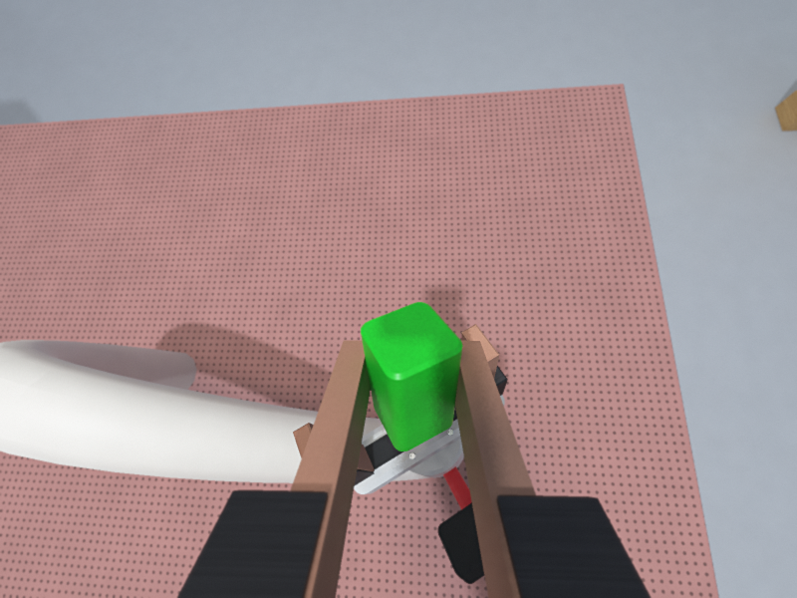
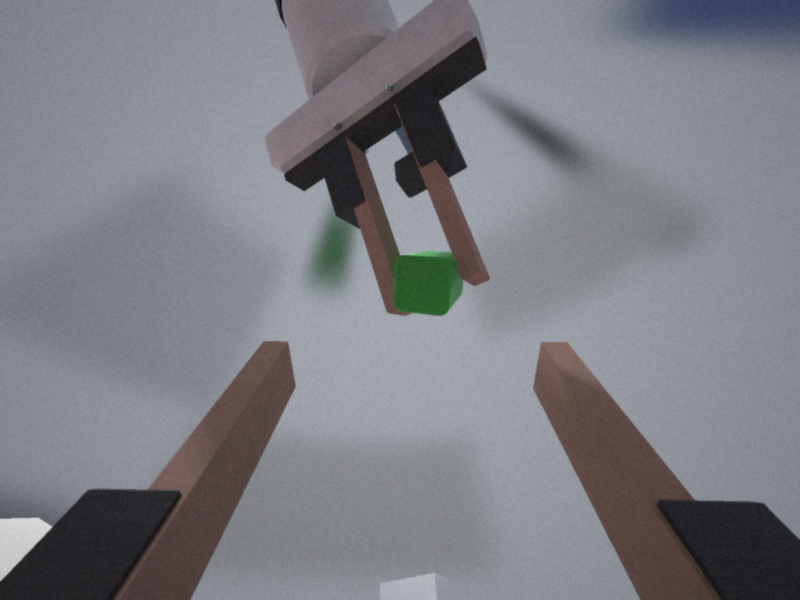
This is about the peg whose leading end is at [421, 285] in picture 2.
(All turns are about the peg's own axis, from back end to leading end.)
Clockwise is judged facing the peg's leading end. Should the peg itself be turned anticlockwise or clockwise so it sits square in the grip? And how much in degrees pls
29 deg anticlockwise
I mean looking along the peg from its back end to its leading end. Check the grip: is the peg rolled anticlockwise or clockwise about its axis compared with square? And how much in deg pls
29 deg anticlockwise
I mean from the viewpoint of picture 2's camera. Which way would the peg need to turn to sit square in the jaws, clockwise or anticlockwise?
Anticlockwise
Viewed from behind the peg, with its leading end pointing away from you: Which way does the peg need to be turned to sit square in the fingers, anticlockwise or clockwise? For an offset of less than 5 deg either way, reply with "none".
Clockwise
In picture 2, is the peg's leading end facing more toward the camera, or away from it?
Toward
